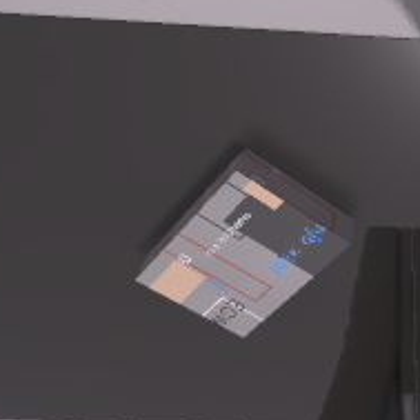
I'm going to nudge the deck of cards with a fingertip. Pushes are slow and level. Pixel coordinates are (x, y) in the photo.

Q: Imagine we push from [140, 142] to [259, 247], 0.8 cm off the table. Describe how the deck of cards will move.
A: It slides, and turns clockwise by about 25° (seen from above).
